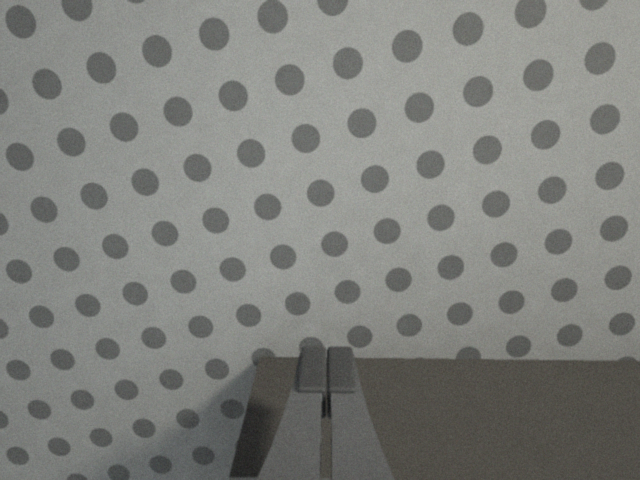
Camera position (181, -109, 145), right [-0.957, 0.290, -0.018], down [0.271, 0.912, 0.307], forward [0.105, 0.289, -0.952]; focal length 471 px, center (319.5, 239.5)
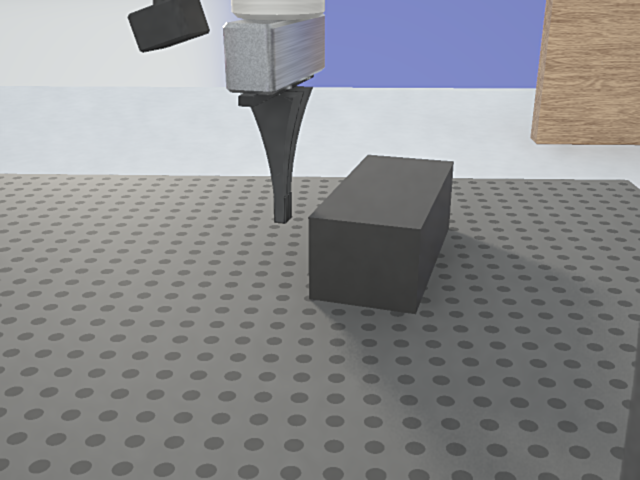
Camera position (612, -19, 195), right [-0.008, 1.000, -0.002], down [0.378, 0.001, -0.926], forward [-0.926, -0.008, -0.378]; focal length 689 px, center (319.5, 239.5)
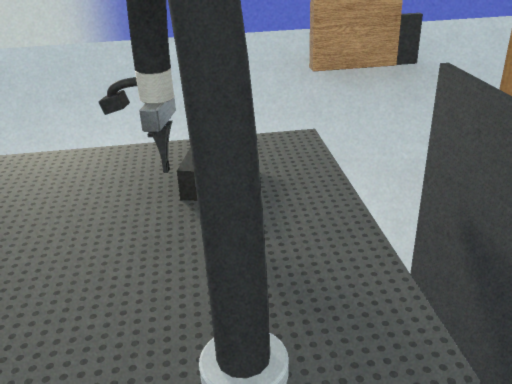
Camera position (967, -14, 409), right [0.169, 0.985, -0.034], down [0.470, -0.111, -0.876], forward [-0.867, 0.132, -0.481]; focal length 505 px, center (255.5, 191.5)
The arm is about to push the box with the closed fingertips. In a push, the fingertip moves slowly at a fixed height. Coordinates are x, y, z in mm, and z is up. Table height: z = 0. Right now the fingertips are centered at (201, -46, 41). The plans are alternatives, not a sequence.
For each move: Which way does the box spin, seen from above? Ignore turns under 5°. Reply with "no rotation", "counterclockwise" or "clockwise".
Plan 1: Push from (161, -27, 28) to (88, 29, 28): clockwise
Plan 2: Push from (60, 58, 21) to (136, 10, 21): counterclockwise
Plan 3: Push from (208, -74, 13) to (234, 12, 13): counterclockwise
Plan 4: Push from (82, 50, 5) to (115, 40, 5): no rotation
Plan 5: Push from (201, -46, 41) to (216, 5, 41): counterclockwise
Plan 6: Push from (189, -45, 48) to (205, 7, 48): counterclockwise
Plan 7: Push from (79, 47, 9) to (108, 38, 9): no rotation
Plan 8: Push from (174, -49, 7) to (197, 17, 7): counterclockwise
